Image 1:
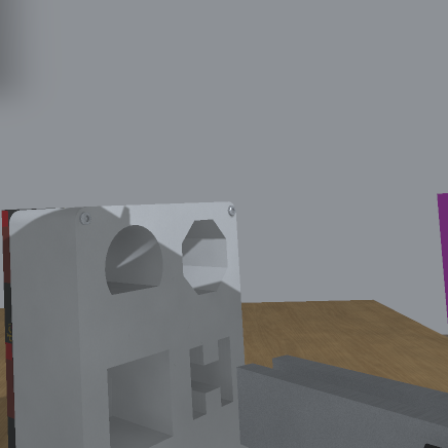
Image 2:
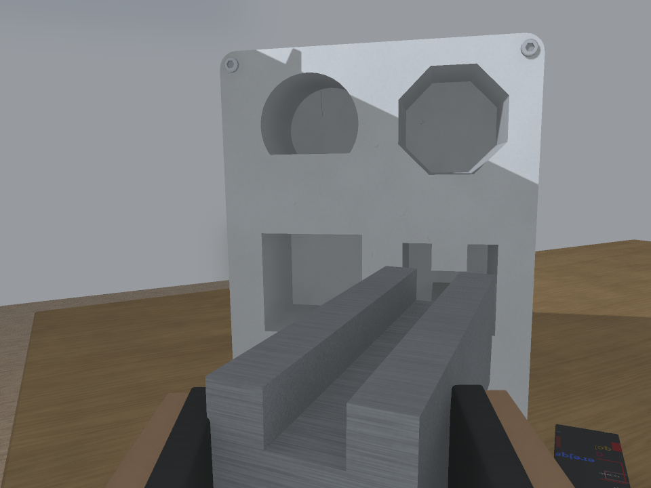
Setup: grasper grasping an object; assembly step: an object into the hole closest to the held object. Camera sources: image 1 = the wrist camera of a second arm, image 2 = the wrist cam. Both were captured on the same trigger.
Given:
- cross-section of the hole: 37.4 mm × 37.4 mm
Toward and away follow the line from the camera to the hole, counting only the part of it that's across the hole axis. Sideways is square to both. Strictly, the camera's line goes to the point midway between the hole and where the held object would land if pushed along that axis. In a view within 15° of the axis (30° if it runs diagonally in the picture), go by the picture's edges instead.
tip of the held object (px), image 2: (436, 322)
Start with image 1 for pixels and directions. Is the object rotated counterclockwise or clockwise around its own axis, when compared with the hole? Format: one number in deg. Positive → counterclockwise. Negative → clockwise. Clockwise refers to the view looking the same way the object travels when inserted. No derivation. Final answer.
-1
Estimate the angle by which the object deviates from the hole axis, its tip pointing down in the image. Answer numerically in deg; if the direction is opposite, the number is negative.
-4
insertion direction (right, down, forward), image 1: [-0.70, 0.08, 0.71]
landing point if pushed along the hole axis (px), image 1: (207, 384)
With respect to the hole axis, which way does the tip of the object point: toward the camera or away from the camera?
away
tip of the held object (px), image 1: (264, 397)
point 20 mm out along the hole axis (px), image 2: (449, 302)
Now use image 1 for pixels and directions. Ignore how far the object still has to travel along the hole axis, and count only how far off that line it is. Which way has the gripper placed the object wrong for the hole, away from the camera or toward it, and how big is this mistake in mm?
Toward the camera, 2.9 mm.
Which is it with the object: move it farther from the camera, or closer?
Move it farther from the camera, 2.9 mm.
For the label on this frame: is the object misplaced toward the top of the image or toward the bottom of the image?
Bottom
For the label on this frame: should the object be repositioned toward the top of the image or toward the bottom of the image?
Top
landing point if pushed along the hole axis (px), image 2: (437, 296)
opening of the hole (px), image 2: (448, 289)
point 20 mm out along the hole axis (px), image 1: (242, 383)
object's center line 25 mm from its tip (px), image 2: (419, 345)
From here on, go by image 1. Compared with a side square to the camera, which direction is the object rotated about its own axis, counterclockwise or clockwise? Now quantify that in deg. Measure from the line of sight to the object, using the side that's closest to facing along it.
23° counterclockwise
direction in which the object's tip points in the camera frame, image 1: [-0.55, 0.09, 0.83]
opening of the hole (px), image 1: (212, 376)
